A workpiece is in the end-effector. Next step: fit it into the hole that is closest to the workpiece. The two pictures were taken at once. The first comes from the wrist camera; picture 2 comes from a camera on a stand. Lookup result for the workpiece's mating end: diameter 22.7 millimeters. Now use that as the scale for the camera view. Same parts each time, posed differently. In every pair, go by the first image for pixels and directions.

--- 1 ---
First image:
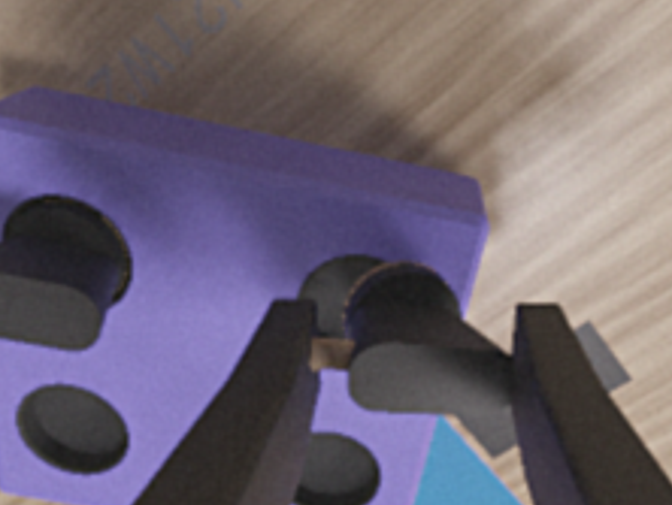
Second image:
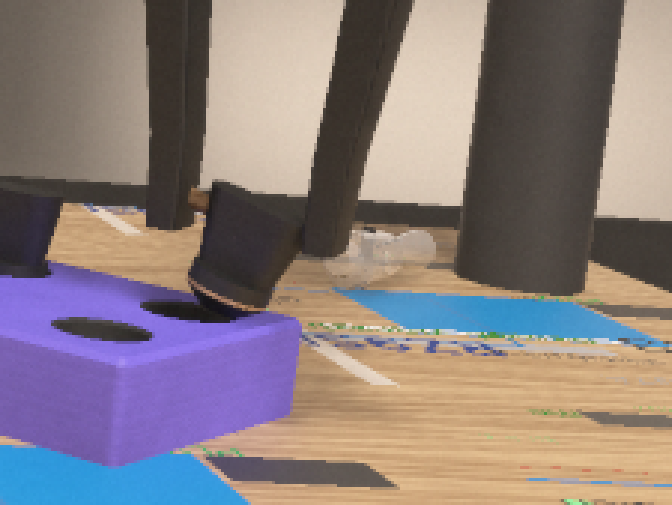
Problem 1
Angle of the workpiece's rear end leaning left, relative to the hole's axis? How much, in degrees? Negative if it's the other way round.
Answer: -15.3
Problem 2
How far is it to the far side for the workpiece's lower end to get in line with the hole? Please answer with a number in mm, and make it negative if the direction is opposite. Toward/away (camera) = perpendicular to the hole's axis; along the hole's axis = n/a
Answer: +3.9
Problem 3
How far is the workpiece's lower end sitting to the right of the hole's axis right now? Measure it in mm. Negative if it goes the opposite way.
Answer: +7.0
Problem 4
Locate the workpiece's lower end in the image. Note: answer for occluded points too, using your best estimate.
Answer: x=393, y=304
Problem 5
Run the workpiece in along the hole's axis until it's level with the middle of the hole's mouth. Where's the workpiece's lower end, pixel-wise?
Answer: x=394, y=300
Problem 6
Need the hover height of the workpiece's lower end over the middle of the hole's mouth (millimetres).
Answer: 1.9 mm

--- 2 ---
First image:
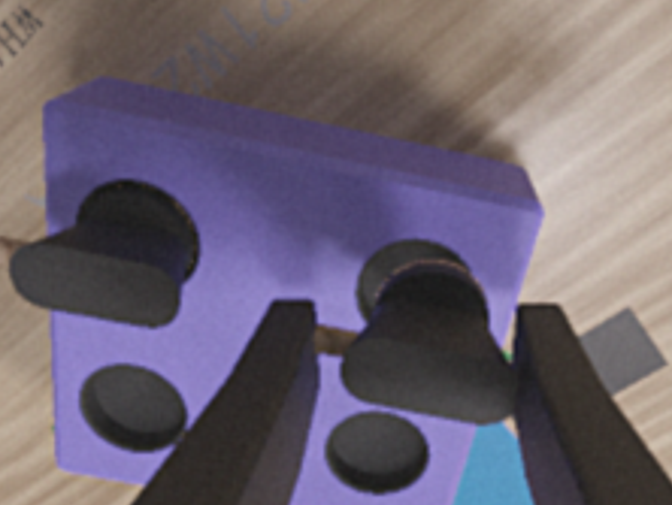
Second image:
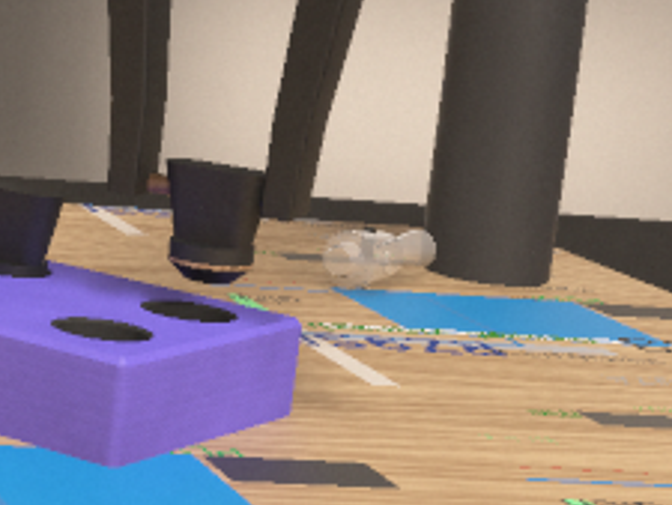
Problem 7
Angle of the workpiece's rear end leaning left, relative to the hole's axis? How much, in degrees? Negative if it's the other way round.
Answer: +0.9
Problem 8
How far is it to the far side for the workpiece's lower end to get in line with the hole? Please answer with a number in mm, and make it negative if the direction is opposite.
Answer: +2.7
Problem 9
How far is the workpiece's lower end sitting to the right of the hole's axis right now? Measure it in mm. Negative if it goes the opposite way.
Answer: +3.4
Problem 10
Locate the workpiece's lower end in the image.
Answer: x=431, y=302
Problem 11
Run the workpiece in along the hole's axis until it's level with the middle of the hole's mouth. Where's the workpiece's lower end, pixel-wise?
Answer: x=431, y=283
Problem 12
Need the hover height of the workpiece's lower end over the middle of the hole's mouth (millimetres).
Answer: 9.0 mm

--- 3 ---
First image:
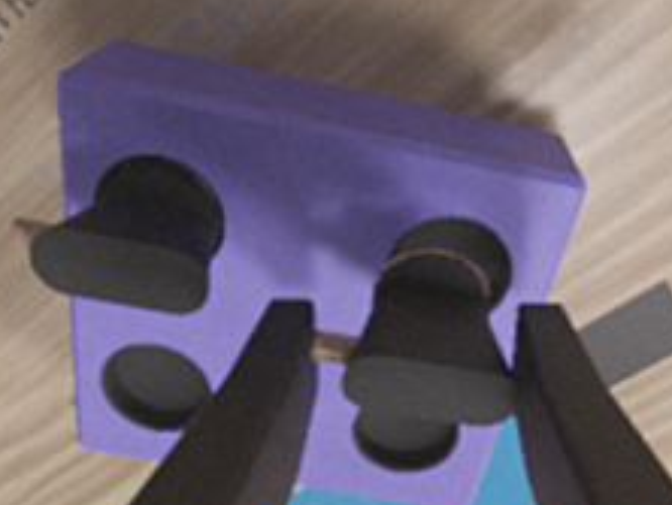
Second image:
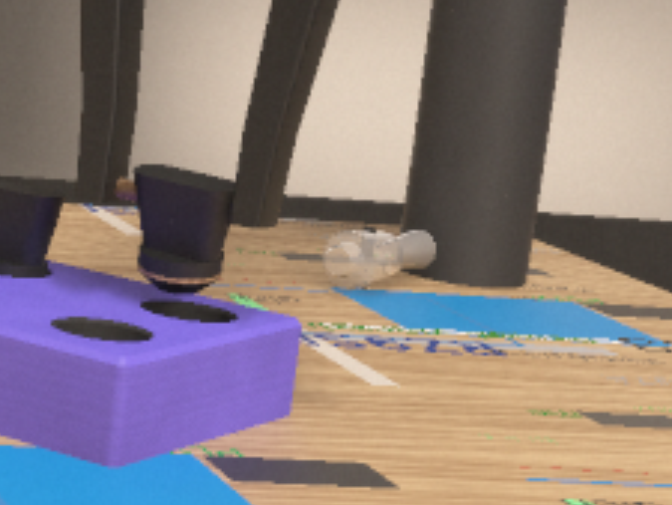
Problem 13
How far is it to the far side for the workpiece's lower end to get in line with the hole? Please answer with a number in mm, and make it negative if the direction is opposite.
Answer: +1.4
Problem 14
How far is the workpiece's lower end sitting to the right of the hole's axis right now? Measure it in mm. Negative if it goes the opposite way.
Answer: -4.1
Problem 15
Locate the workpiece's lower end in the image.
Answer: x=429, y=283
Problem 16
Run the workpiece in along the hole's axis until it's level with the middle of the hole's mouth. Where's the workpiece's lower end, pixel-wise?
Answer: x=429, y=269
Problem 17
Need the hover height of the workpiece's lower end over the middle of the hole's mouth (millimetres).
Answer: 5.9 mm

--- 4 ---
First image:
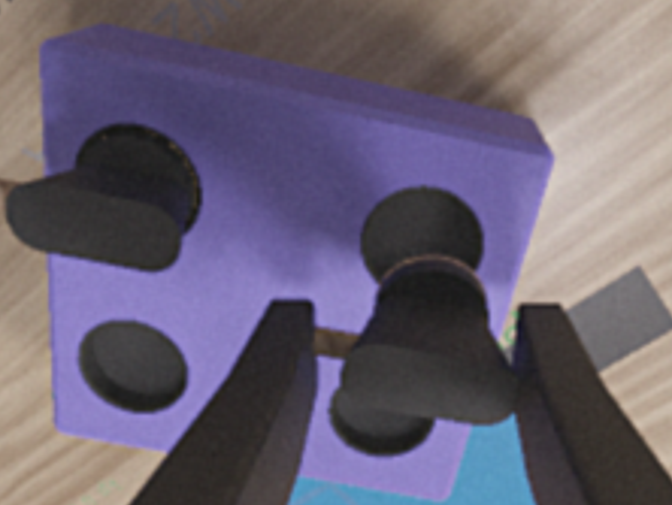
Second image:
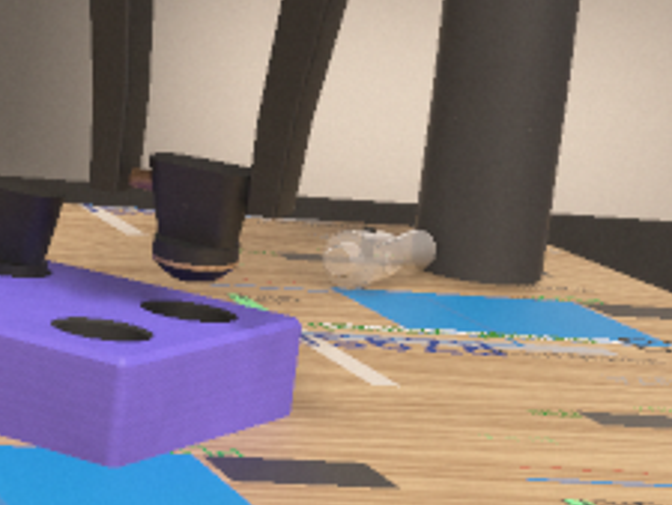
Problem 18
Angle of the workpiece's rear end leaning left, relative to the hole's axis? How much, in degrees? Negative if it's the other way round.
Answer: +0.4
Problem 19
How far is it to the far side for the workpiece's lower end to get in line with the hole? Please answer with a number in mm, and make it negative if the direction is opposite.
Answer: -6.4
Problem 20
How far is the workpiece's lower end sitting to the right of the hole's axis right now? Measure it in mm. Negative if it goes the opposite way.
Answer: +1.7
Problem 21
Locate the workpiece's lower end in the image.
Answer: x=430, y=295
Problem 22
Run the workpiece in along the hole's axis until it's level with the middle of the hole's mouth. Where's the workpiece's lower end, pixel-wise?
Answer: x=430, y=273
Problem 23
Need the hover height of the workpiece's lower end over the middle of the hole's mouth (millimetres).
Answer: 10.8 mm

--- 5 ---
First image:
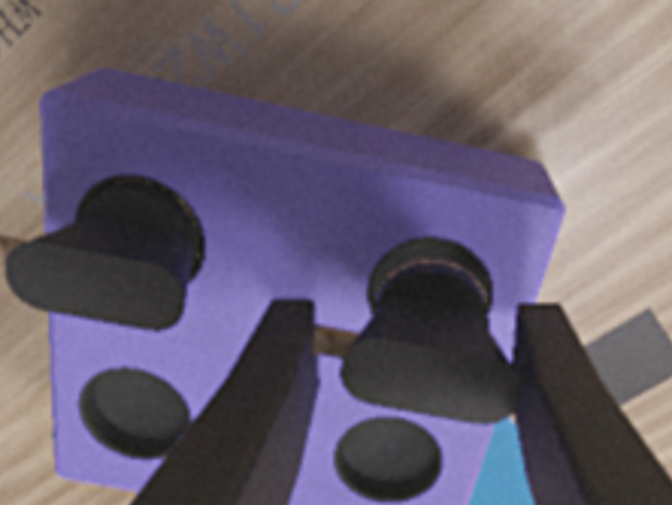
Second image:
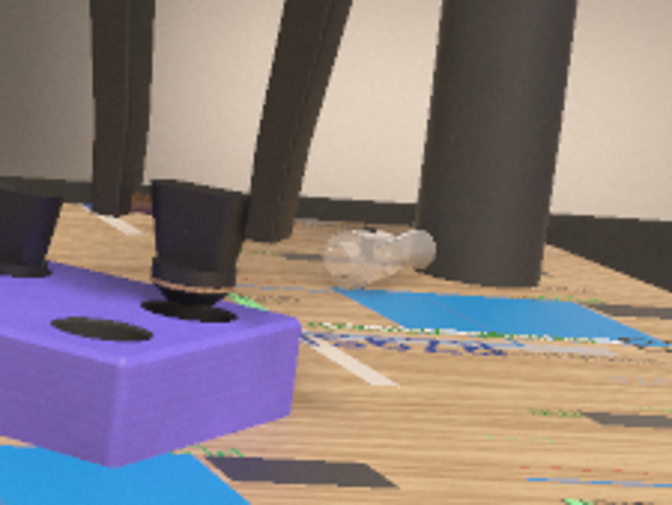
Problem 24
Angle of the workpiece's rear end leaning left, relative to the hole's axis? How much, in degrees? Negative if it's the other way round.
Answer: 0.0
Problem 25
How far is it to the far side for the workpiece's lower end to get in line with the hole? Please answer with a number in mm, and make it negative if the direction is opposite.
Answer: 0.0
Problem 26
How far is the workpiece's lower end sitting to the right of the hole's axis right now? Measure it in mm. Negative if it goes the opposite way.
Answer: 0.0
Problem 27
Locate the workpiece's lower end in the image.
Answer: x=430, y=302
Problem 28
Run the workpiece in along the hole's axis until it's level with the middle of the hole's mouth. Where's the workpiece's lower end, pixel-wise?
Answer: x=430, y=296
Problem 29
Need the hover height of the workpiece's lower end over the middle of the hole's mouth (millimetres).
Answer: 2.8 mm
